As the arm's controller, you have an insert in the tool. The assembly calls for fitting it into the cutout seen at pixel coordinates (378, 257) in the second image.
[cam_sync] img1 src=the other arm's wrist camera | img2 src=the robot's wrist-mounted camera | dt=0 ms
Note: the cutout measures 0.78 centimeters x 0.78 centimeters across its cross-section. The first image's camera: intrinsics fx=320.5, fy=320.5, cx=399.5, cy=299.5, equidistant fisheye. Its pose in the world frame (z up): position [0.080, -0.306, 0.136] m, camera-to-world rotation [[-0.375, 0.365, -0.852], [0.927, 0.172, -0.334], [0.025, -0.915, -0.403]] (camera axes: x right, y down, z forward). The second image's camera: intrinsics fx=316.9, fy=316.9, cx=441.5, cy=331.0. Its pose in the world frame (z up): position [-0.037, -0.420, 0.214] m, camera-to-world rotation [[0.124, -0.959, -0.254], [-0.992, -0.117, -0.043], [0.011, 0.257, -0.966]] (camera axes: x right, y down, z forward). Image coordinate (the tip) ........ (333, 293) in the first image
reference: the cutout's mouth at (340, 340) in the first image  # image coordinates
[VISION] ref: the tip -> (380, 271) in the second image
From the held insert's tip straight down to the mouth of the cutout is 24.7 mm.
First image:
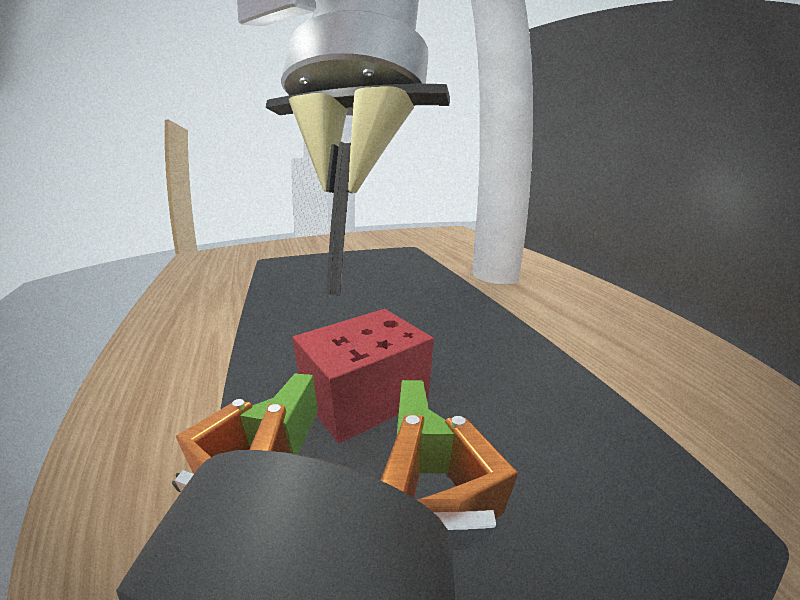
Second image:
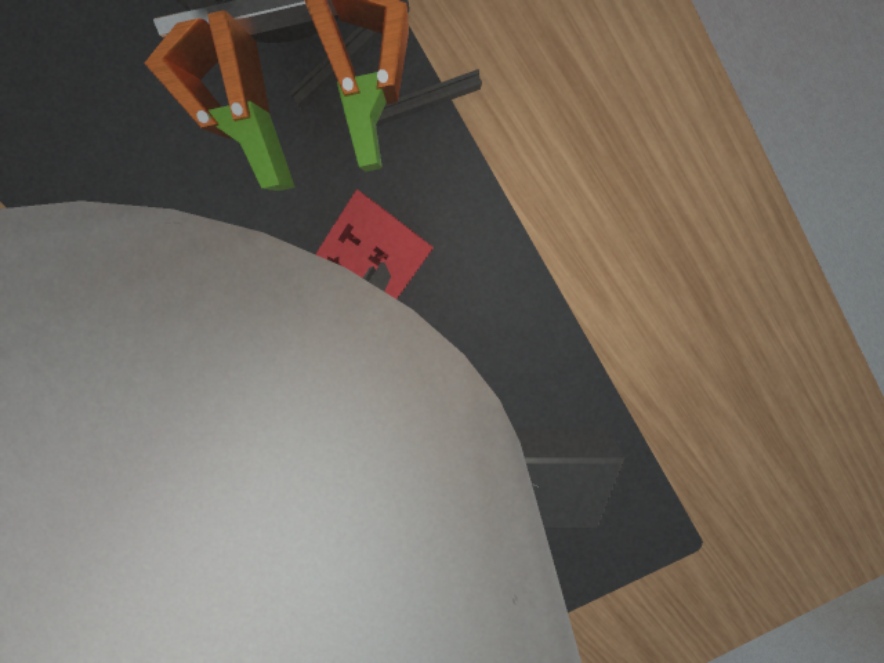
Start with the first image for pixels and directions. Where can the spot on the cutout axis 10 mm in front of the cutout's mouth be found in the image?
(339, 324)
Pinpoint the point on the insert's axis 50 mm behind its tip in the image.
(340, 199)
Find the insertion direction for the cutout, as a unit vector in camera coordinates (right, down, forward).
[-0.02, 0.91, 0.40]
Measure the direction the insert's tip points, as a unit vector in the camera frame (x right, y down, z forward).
[-0.09, 0.98, 0.19]
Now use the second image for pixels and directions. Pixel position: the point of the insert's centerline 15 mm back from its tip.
(374, 283)
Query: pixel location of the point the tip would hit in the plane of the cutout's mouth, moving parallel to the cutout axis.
(388, 268)
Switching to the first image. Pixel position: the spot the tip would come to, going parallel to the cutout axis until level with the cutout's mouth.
(336, 334)
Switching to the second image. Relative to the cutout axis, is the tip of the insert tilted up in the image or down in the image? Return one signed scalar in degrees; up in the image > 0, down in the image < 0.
13
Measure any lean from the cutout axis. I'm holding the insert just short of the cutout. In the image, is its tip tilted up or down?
Up
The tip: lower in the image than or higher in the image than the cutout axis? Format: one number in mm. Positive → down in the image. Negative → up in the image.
5.6
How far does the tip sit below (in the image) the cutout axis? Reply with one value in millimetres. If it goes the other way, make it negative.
5.6
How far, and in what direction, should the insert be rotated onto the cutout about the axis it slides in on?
32 degrees counterclockwise
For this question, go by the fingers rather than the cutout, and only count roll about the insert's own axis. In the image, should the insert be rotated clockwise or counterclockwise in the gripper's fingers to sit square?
clockwise
